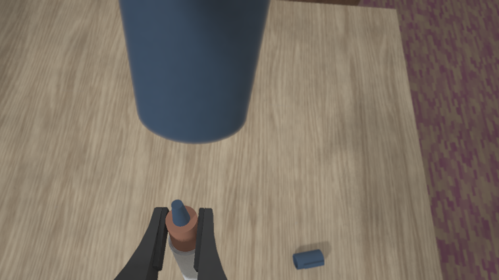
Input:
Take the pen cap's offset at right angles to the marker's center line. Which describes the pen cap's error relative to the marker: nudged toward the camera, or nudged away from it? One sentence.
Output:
It's nudged toward the camera.
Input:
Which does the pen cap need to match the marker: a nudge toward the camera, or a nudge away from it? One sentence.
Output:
It needs a nudge away from the camera.
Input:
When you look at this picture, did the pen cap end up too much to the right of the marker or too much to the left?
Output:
right
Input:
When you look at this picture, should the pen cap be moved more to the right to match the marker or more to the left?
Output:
left
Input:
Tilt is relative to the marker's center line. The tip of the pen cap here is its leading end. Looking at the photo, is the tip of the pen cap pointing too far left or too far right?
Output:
It's pointing too far left.
